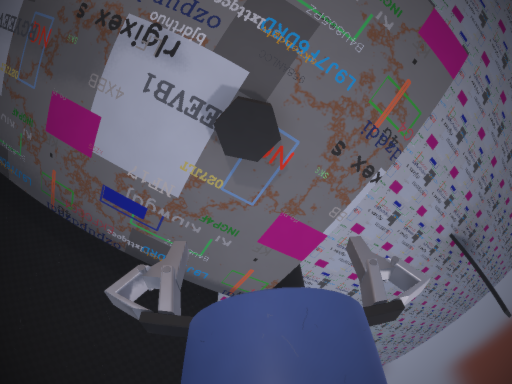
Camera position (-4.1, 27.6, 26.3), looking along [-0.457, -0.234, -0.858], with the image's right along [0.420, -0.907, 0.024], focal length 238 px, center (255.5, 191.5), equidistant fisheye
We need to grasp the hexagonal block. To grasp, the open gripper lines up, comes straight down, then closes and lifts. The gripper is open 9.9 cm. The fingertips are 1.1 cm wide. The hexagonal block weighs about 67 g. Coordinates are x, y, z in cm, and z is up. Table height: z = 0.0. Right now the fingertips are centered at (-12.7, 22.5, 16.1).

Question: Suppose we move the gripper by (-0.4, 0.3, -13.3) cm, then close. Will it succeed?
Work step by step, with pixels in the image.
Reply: Open fingertips: (211, 162) and (302, 161)
Their height above the table: 2.8 cm
Way in: clear.
Between the pads: nothing. They close 0.7 cm short of it.
Answer: No.

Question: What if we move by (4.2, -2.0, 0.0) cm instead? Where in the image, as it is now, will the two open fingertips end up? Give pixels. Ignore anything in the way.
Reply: (246, 207) and (408, 202)

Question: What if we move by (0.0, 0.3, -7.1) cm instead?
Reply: (201, 187) and (317, 185)

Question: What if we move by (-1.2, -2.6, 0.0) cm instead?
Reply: (221, 272) and (363, 264)

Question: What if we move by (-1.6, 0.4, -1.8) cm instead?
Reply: (182, 242) and (321, 239)

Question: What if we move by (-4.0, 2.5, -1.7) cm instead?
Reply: (150, 254) and (281, 256)

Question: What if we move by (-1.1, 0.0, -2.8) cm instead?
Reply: (192, 230) and (327, 227)

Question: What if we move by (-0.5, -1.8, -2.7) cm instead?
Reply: (217, 233) and (349, 229)

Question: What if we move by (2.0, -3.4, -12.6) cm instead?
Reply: (251, 159) and (341, 159)
